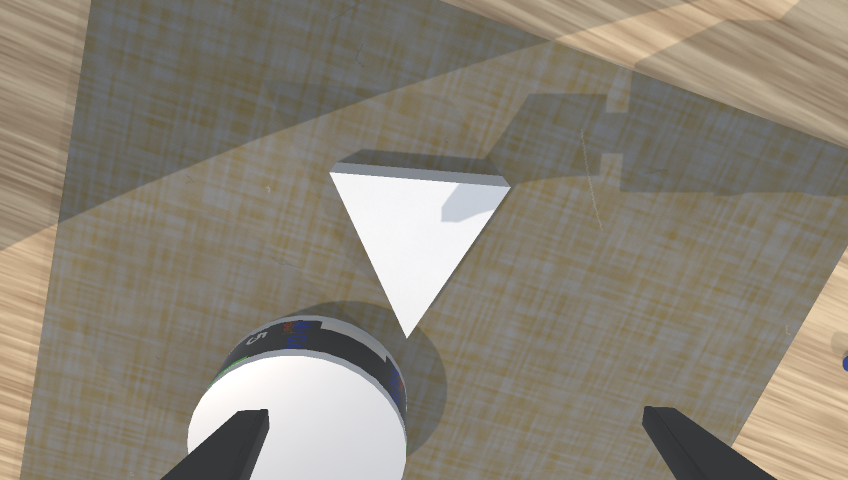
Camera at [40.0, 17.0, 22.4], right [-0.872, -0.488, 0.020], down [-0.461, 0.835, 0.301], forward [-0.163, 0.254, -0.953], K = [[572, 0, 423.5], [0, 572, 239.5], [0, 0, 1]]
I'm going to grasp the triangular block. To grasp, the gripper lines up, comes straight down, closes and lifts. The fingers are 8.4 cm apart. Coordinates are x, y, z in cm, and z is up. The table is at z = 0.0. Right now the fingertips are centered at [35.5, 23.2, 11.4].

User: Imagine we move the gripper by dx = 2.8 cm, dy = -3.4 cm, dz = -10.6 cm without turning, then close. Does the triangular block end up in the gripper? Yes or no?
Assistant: No

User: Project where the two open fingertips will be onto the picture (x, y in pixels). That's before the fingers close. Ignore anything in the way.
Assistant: [306, 152] and [528, 153]

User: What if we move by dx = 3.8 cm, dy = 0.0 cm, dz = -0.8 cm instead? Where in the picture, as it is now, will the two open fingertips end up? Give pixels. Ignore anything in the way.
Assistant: [125, 327] and [494, 325]
